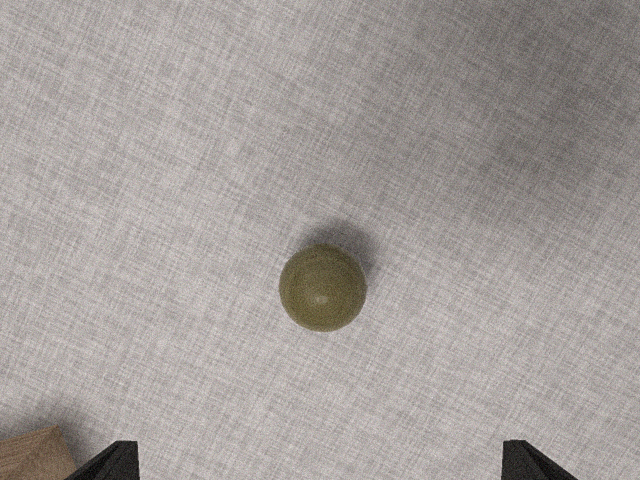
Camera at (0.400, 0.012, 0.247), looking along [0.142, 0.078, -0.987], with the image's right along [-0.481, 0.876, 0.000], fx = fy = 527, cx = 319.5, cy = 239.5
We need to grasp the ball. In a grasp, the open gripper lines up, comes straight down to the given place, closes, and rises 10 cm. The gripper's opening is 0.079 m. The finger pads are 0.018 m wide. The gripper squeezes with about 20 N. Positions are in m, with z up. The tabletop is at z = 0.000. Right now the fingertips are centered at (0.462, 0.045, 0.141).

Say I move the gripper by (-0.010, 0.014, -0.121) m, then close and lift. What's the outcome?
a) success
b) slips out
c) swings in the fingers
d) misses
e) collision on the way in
a

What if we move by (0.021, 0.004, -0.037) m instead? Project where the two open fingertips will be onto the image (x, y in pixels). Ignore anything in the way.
(164, 462) and (431, 462)

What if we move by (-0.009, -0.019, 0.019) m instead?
(28, 455) and (472, 454)

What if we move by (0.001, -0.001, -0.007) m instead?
(145, 460) and (485, 460)
